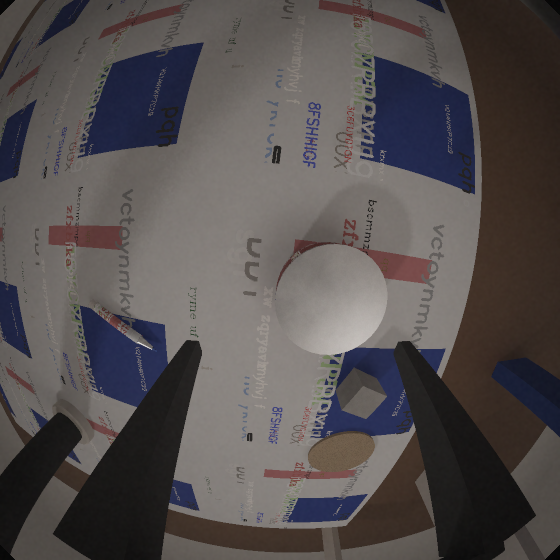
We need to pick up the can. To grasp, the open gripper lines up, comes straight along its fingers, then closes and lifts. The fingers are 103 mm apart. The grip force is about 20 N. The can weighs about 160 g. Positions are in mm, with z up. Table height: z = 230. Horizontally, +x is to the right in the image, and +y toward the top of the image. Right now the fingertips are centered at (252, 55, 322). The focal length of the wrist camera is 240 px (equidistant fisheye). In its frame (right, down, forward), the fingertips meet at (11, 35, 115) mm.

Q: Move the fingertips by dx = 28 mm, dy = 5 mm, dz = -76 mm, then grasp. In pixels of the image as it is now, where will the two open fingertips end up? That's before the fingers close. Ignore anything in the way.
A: (264, 297) and (387, 298)

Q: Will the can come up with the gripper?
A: Yes.
